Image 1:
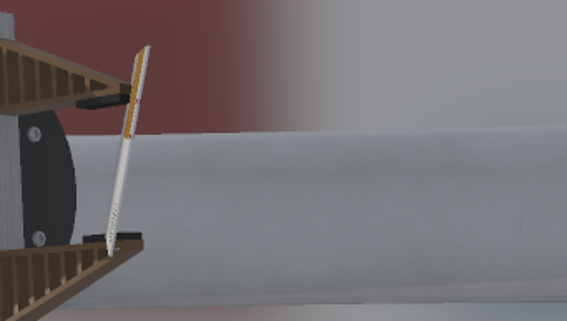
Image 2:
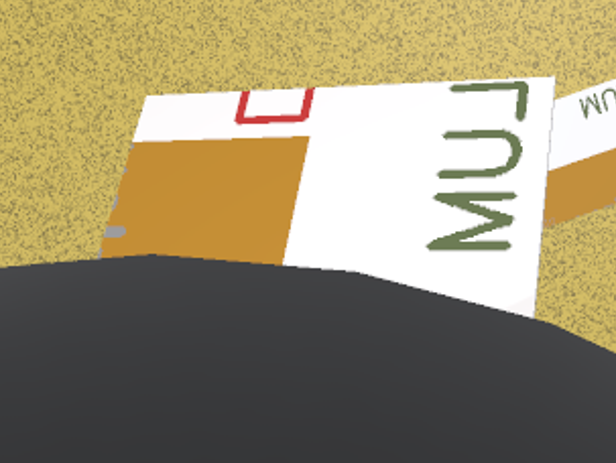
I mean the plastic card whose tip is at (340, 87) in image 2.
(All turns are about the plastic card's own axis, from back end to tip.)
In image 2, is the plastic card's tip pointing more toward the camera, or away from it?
Away
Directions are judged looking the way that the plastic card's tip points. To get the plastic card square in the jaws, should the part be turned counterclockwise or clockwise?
Clockwise
